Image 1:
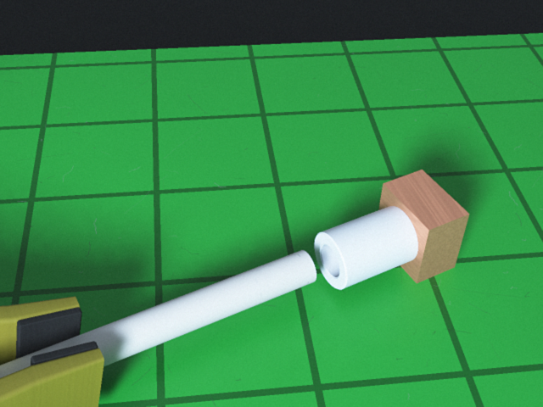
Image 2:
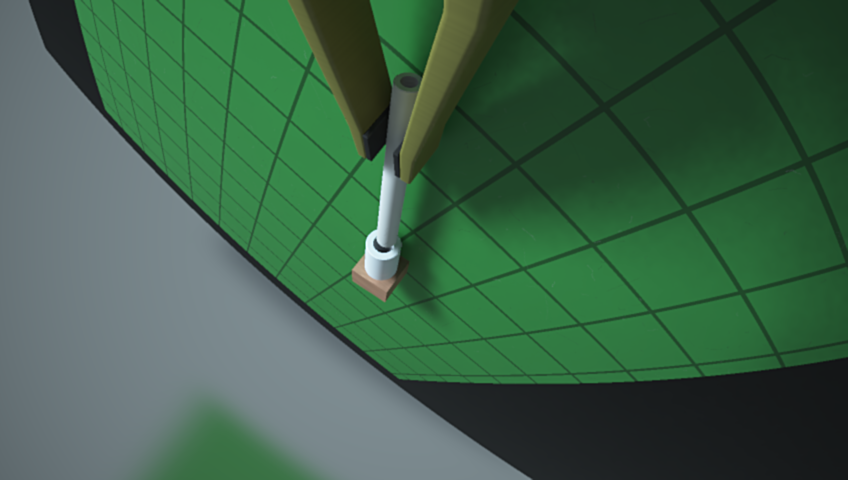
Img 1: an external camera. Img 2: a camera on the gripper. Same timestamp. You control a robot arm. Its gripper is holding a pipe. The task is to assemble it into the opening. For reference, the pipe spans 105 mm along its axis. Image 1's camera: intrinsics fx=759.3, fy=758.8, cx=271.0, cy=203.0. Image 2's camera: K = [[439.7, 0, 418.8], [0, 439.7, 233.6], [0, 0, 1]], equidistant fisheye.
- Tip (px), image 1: (307, 266)
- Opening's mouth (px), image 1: (329, 261)
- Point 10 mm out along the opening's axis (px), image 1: (302, 272)
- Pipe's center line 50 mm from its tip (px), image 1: (157, 325)
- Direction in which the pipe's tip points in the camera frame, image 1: [0.88, -0.31, 0.37]
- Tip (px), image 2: (386, 238)
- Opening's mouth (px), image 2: (383, 243)
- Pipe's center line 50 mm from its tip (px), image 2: (394, 180)
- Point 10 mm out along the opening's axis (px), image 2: (384, 234)
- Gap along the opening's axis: 7 mm
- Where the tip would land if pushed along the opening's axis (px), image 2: (385, 245)
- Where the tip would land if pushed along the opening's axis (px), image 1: (327, 258)
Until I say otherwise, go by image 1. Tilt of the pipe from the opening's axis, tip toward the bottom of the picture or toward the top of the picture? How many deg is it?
0.0°
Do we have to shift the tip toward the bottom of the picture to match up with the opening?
Yes
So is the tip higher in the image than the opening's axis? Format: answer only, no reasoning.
Yes
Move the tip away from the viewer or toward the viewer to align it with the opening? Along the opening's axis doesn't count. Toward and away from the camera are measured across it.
Toward
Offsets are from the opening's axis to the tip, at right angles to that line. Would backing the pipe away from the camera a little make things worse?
Yes
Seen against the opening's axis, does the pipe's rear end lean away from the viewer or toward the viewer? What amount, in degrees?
0.0°
